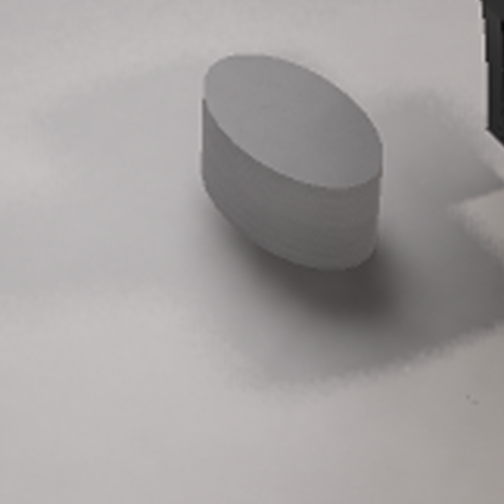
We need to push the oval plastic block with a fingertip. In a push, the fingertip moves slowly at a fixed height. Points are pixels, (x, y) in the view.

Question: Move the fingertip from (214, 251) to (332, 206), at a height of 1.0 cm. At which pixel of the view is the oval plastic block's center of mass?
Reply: (290, 160)

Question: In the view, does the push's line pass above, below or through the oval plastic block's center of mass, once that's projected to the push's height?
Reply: Below it

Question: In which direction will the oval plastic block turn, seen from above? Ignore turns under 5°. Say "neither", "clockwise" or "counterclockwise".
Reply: counterclockwise
